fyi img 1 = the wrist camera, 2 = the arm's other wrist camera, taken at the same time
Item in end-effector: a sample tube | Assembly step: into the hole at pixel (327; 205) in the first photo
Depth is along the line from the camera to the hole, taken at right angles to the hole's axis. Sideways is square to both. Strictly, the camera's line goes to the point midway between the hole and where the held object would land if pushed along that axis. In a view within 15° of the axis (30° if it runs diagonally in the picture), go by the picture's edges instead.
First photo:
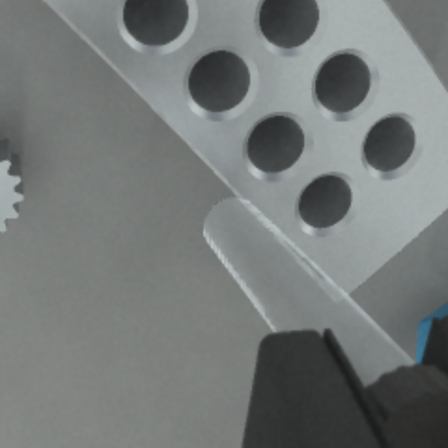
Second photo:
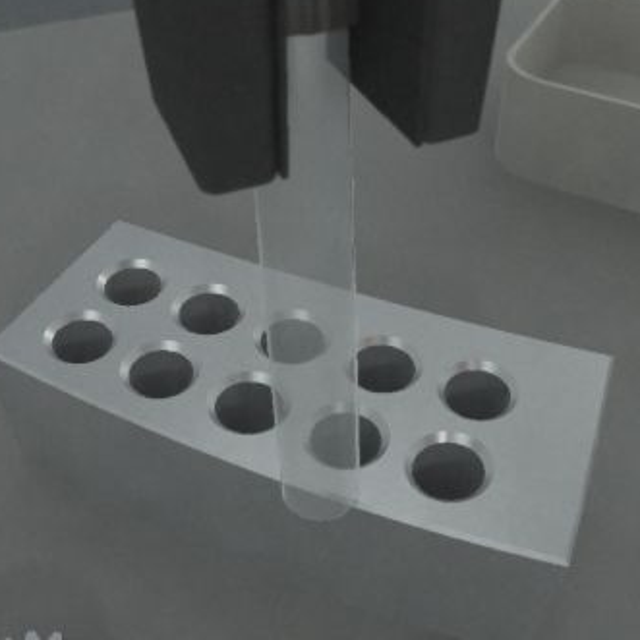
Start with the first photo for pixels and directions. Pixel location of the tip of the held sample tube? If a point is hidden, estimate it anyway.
[230, 224]

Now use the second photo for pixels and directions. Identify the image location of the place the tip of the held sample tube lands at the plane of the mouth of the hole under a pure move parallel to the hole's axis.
[320, 515]

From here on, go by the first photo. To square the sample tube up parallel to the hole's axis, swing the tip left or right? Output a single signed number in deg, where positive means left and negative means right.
-7

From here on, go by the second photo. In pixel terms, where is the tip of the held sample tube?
[321, 495]

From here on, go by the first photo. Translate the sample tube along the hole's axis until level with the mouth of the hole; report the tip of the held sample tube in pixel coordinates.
[223, 210]

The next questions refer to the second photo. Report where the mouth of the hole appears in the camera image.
[449, 465]

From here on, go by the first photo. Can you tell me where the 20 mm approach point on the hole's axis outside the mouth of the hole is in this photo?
[365, 253]

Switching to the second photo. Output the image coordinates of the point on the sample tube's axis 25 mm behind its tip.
[313, 369]

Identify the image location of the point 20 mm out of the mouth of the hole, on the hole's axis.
[465, 388]

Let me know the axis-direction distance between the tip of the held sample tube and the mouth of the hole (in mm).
6 mm

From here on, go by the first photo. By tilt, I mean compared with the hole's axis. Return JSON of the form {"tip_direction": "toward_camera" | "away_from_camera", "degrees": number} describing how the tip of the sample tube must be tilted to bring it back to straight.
{"tip_direction": "toward_camera", "degrees": 7}

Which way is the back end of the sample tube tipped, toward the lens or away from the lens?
Toward the lens

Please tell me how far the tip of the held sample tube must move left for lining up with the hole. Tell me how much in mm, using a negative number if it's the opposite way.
-18

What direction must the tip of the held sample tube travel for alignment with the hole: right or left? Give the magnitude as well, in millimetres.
Right, 18 mm

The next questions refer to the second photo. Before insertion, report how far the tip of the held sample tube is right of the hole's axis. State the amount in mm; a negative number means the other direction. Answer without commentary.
-19
